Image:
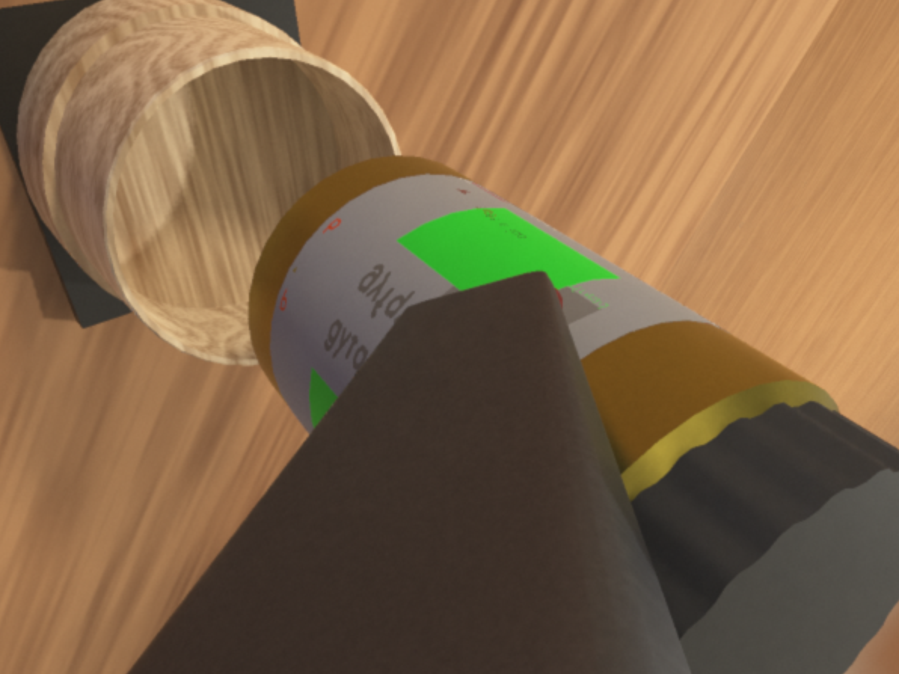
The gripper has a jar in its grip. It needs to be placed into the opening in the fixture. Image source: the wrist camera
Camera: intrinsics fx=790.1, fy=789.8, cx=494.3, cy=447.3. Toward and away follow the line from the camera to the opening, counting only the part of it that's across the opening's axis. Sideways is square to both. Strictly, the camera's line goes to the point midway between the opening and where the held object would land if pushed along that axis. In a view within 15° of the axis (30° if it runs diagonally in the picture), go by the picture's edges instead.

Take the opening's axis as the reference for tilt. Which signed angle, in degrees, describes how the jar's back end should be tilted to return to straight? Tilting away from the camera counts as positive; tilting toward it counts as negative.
+5.2°

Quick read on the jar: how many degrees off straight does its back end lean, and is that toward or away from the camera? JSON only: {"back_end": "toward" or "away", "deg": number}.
{"back_end": "toward", "deg": 5.2}

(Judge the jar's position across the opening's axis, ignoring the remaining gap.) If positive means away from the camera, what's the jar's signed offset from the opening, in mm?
+6.3 mm
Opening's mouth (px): (273, 223)
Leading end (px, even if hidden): (382, 295)
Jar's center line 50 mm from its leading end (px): (543, 440)
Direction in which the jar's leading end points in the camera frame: [-0.55, -0.53, 0.64]
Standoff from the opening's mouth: 30.6 mm
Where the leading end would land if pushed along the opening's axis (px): (300, 234)
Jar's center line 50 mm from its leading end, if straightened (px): (570, 434)
